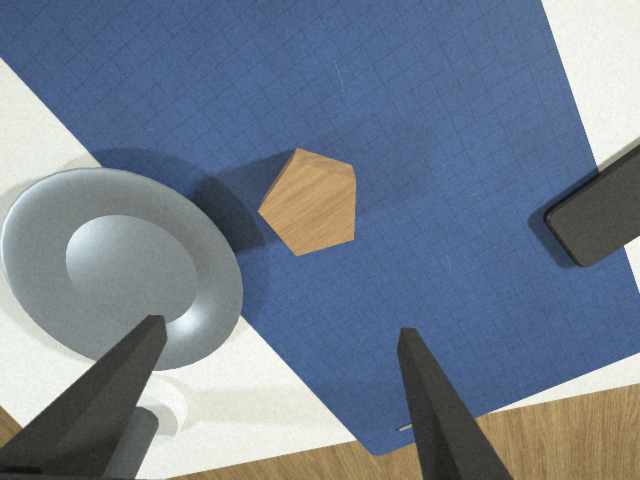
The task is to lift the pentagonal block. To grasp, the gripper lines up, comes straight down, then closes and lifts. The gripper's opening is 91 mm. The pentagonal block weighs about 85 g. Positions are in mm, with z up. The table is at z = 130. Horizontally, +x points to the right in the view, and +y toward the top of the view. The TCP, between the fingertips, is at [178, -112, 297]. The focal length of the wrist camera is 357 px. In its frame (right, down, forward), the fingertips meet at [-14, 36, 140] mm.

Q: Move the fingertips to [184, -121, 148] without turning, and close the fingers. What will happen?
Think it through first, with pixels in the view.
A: Open fingertips: [251, 211] and [368, 218]
Their height above the table: 18 mm
Way in: clear.
The fingers overlap it by 23 mm from their tips.
Width at the pads: 62 mm
Once gripped, the pads press on it about 20° from head-on.
Weight: about 85 g
Center of mass: [312, 201], 12 mm horizontally from the middle of where it's gripped
The pads can hold that.
Answer: It's held firmly, and lifts cleanly.

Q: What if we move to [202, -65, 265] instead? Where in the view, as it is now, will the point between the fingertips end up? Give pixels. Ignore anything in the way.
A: [342, 192]

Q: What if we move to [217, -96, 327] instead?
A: [401, 359]

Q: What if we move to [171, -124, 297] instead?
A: [267, 357]

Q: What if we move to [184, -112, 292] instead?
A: [298, 324]

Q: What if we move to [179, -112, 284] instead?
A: [288, 312]

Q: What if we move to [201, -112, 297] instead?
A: [340, 333]

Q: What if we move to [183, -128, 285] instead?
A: [298, 344]
